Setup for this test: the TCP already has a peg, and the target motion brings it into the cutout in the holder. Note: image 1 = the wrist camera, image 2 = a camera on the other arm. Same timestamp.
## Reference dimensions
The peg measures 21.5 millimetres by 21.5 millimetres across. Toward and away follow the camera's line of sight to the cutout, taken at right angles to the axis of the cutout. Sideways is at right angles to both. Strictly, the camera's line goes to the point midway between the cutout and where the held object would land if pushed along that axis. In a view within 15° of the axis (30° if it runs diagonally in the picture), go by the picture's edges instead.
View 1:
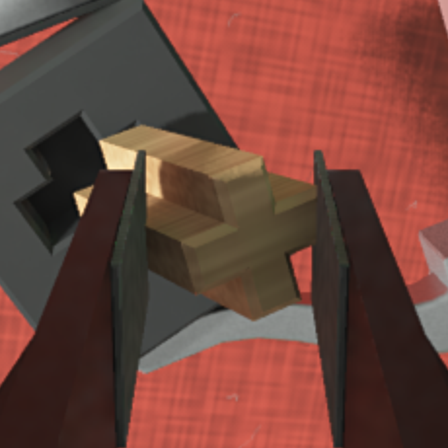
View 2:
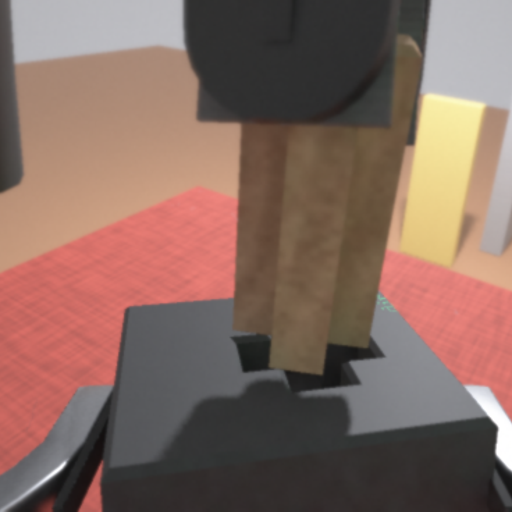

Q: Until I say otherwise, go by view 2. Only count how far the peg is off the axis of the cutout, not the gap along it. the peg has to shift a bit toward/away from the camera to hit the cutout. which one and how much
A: away, 6 mm

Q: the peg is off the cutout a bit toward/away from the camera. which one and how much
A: toward, 6 mm

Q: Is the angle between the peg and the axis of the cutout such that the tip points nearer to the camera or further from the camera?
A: further

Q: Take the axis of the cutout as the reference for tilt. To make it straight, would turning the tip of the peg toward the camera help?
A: Yes

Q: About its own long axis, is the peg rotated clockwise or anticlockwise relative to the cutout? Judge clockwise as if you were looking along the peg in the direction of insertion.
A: clockwise

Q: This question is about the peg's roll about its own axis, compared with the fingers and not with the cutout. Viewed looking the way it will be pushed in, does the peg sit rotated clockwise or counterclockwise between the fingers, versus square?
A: counterclockwise

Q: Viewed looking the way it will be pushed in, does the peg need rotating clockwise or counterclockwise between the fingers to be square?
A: clockwise

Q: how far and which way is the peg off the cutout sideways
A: 1 mm left

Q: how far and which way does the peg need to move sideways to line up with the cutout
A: 1 mm right

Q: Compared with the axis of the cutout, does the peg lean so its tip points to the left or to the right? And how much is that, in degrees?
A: left, 4.2°

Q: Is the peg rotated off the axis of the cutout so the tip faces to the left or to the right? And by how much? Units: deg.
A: left, 4.2°
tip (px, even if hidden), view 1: [136, 191]
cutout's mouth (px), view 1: [94, 188]
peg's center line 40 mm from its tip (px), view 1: [236, 231]
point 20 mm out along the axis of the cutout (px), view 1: [111, 224]
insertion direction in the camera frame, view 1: [-0.24, -0.28, 0.93]
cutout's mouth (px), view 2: [305, 346]
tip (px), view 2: [300, 327]
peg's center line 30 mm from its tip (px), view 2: [319, 163]
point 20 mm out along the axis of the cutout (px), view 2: [307, 240]
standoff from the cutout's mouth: 7 mm
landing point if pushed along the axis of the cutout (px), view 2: [300, 365]
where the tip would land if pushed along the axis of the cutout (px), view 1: [129, 179]
